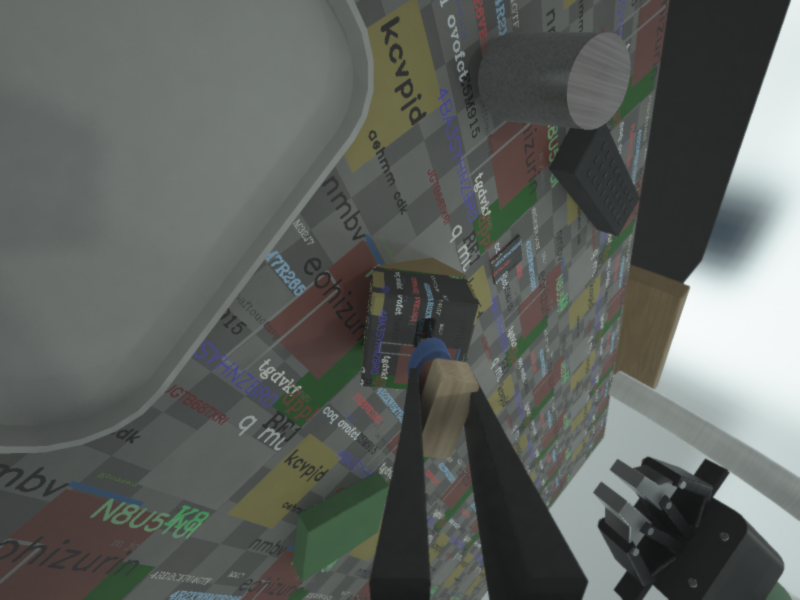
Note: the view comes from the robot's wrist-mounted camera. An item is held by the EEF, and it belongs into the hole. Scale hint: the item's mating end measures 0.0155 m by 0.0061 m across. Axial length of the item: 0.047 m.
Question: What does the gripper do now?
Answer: Swing the item's back end 4 degrees left, pivoting on its tip. Twist it 6 degrees counterclockwise, as seen from its back end. Move the item 1.9 mm right and 4.2 mm closer to the camera. Then slide it straight in.
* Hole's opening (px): (424, 334)
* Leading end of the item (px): (422, 348)
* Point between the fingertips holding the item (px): (439, 381)
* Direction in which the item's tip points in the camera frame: [-0.14, -0.43, 0.89]
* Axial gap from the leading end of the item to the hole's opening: 4.8 mm
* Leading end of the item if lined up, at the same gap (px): (425, 340)
